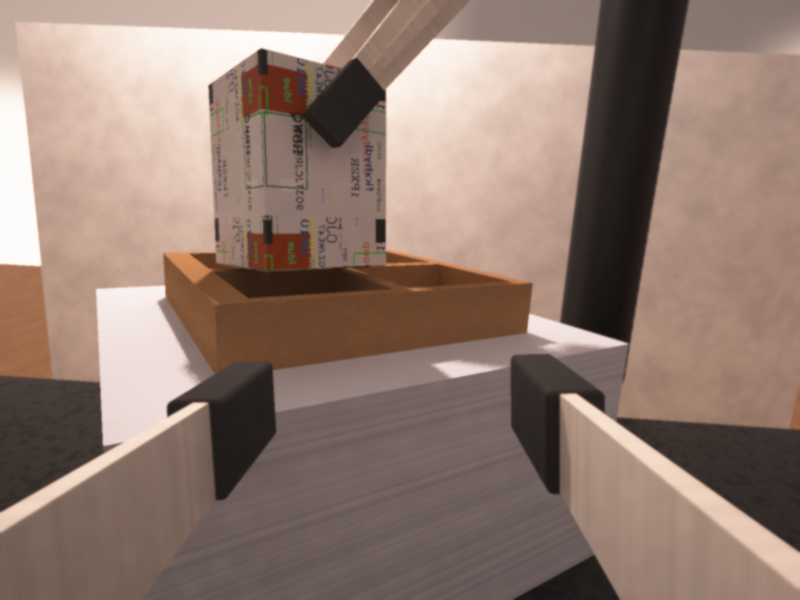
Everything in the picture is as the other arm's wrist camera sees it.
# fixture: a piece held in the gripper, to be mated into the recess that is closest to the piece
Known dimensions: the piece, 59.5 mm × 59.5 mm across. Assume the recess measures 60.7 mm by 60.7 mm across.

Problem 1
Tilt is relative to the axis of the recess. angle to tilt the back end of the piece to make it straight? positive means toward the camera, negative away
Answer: +5°
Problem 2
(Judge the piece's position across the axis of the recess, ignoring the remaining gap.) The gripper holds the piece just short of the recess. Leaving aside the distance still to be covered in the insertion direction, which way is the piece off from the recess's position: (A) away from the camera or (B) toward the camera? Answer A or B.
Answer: A
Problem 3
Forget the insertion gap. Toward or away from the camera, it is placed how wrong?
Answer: Too far away from the camera
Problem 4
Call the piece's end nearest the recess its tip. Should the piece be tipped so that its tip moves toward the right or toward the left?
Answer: Its tip should move toward the left.
